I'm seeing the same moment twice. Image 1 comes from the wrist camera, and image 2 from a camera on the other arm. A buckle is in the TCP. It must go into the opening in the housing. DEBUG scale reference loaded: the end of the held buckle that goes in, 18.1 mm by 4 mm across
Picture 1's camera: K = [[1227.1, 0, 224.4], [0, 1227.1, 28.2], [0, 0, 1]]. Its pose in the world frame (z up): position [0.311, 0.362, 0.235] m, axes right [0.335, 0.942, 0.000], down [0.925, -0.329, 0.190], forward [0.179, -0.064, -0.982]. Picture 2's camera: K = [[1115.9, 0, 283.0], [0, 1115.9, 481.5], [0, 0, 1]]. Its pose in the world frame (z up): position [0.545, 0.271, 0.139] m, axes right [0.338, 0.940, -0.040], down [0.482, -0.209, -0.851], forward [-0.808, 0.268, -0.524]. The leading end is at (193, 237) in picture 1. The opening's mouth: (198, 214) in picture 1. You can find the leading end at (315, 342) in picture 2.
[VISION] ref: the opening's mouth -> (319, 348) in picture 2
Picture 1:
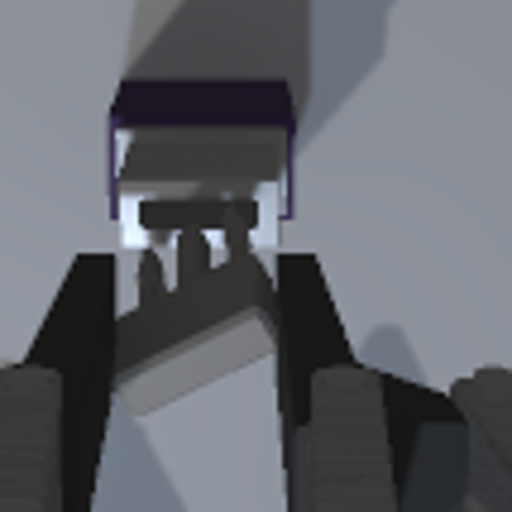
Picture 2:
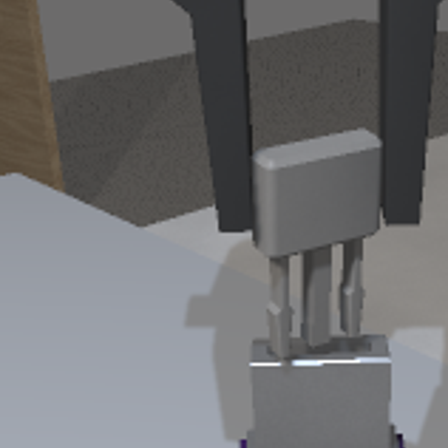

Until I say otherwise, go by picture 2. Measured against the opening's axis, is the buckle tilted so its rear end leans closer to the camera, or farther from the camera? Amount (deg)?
closer, 6 degrees

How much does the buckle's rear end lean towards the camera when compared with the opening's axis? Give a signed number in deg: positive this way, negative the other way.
6

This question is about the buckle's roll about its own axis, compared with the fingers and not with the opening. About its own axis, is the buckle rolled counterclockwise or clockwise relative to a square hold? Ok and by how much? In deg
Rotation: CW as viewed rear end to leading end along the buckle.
counterclockwise, 28 degrees

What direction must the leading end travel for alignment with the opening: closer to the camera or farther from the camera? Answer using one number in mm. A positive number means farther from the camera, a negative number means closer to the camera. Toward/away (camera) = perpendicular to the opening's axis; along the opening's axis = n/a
2.8

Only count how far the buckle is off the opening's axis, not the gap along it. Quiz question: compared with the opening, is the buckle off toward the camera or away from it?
Toward it

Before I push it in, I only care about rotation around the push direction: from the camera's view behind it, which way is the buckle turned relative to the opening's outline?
Counterclockwise

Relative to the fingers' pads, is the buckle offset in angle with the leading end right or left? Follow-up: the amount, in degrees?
left, 2 degrees

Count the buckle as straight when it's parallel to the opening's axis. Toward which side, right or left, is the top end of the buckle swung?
right

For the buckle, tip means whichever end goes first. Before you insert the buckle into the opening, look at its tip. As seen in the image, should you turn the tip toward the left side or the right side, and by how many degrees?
The right side, 2 degrees

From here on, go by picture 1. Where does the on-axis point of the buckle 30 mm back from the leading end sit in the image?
(195, 340)

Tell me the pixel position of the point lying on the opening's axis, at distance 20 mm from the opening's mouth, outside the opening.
(195, 262)

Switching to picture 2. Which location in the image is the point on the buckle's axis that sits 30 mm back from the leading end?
(317, 182)

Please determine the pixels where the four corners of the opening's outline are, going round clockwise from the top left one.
(268, 344), (370, 341), (372, 352), (268, 356)

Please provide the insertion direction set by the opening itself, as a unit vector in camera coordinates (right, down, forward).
[0.04, 0.85, 0.52]

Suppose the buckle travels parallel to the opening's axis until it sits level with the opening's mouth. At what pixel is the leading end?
(315, 355)

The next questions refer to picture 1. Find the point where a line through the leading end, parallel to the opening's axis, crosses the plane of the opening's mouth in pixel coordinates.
(193, 231)
